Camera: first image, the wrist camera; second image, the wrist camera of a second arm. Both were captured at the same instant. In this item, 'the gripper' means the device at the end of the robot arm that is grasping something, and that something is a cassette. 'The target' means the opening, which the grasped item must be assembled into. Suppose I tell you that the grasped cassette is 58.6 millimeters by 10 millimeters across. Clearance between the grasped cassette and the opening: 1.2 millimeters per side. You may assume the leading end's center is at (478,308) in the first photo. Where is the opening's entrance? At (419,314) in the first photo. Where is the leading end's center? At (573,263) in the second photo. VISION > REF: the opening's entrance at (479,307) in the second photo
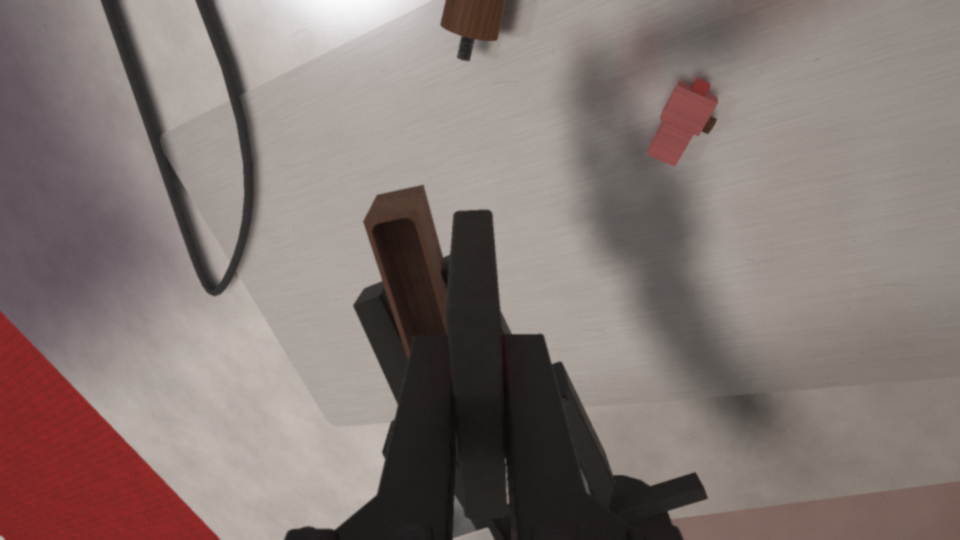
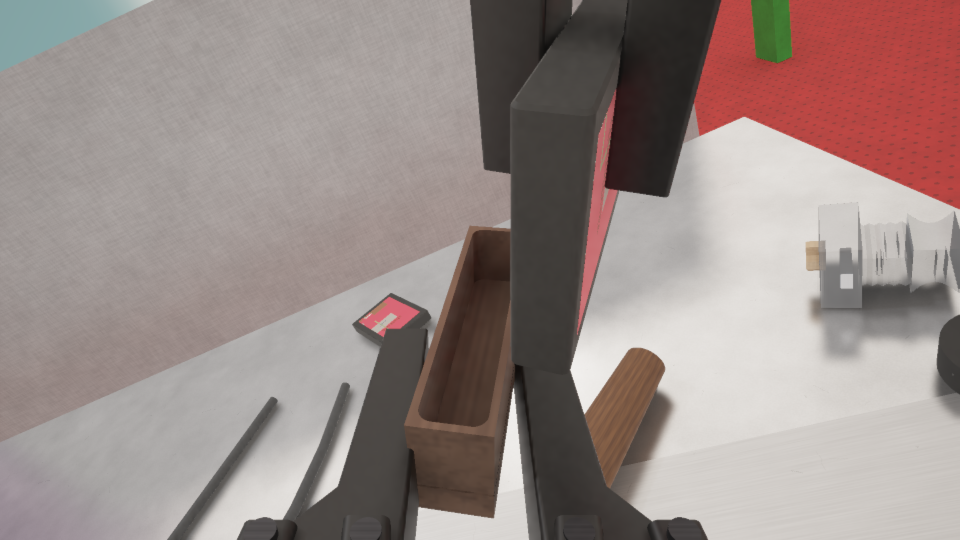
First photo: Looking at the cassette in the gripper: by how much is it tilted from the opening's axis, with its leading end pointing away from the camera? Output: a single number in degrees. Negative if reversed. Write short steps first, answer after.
If it were straight, the cassette would be seen about 29° from end-on
It's seen about 32° from end-on
Its rear end leans 32 - 29 = 3° further from the camera, so its leading end points nearer to the camera
Answer: -3
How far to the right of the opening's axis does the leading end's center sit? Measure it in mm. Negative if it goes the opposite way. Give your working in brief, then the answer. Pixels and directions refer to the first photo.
Leading end at (478,308), opening at (419,314)
Gap along the axis ≈ 10.6 mm
Pushed straight in, it lands at (477,291)
Its miss has a component of 56.1 px to the right
Scale that way ≈ 3.39 px/mm
Offset = 56.1 / 3.39 = 16.5 mm
Answer: +16.5
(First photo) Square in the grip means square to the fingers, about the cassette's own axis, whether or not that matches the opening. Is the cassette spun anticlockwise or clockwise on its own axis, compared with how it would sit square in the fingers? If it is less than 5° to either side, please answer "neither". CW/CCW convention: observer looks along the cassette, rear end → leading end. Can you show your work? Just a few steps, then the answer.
Across its leading end, its midline runs from (462,309) to (494,307)
Square in the fingers, that would run from (462,308) to (494,308)
So it's rolled about 2° anticlockwise
Answer: neither
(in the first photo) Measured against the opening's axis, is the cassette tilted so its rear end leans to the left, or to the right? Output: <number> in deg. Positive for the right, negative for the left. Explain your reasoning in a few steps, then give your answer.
Leading end at (478,308)
30 mm back along its center line: (479,378)
If it were straight, that would be at (479,371)
The difference has a component of 0.6 px to the right
At about 4.39 px/mm, that's 0.6 / 4.39 = 0.1 mm
Its rear end leans asin(0.1 / 30) = 0° that way
Answer: 0
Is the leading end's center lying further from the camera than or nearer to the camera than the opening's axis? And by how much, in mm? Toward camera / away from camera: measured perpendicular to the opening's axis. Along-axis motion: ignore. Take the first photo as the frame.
nearer, 9.5 mm
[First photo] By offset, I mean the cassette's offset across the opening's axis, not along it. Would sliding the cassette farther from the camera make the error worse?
No
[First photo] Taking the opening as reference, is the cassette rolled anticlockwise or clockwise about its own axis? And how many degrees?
clockwise, 10°
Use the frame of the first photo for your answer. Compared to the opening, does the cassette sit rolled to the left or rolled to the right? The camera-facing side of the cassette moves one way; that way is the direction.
right
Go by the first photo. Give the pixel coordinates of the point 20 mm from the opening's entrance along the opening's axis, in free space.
(413,351)
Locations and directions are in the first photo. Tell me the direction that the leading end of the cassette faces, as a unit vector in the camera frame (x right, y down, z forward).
[0.00, -0.48, 0.88]
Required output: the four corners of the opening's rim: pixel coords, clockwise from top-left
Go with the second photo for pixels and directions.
(474,229), (522,232), (486,428), (414,419)
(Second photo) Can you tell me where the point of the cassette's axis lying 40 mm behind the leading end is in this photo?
(592,61)
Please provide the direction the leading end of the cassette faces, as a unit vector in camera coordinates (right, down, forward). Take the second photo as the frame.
[0.05, 0.76, 0.64]
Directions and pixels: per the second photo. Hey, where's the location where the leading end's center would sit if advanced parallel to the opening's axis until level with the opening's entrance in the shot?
(569,303)
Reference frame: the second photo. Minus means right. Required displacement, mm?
18.9 mm
